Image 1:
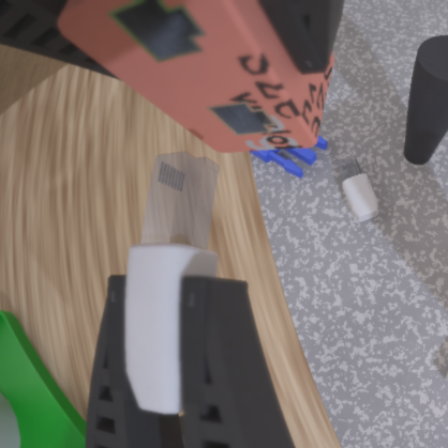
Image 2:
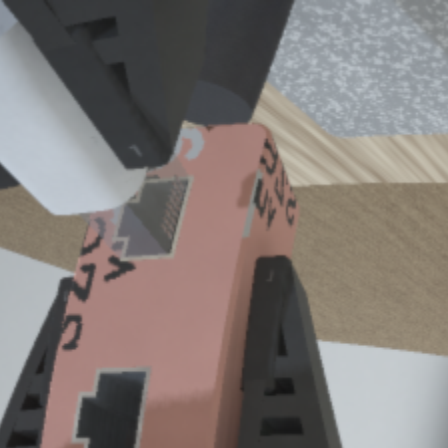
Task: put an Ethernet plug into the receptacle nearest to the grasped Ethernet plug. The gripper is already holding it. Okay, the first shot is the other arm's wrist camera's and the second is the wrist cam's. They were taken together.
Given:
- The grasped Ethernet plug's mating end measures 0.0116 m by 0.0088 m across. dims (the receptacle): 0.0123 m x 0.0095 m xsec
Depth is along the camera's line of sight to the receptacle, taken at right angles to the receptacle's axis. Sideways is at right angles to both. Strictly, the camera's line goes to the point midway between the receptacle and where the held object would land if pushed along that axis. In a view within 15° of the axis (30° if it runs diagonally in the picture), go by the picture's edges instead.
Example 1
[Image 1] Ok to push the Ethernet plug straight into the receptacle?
No. Shift the Ethernet plug 8.1 mm to the right and 1.9 mm further from the camera. Then guide it straight in.
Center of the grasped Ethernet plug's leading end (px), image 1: x=188, y=163
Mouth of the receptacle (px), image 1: x=240, y=119
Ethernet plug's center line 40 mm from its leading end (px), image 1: x=173, y=397
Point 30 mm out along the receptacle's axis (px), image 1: x=216, y=278
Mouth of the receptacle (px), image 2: x=156, y=217
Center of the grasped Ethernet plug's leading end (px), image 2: x=155, y=216
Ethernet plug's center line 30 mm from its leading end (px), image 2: x=45, y=70
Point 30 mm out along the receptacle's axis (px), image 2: x=63, y=93
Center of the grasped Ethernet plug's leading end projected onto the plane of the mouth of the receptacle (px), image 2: x=182, y=253
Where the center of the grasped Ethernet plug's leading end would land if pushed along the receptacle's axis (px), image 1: x=201, y=109
